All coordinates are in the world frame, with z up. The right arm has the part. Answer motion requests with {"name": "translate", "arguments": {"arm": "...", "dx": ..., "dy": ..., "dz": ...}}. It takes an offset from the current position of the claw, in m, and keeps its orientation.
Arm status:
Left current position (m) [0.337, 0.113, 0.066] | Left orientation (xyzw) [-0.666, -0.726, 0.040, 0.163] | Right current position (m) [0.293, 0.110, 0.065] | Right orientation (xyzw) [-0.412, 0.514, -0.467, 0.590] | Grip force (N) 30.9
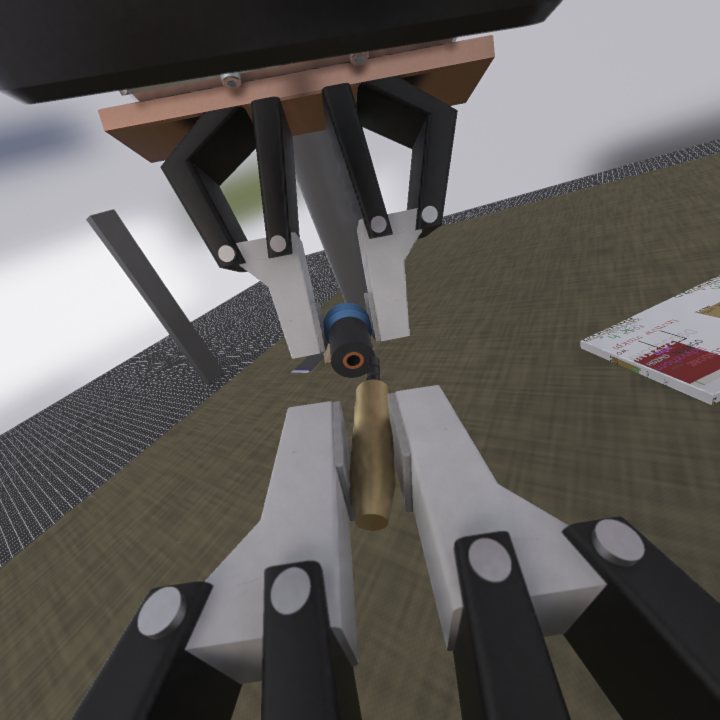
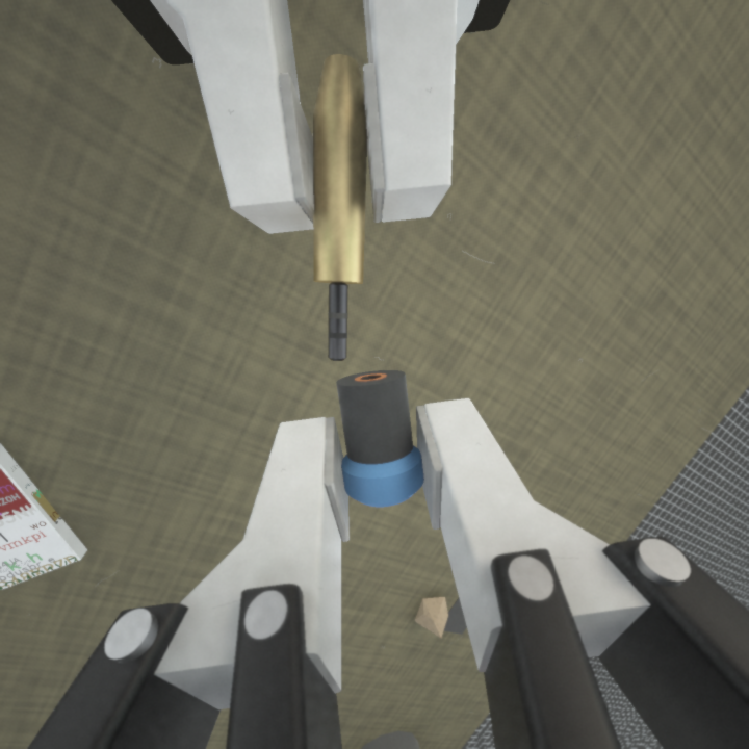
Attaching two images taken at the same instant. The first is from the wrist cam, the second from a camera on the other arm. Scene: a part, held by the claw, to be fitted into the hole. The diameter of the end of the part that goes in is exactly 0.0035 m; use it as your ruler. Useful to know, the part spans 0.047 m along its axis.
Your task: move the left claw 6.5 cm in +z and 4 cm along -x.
{"name": "translate", "arguments": {"arm": "left", "dx": -0.040, "dy": 0.000, "dz": 0.065}}
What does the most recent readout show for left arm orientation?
[-0.666, -0.726, 0.040, 0.163]
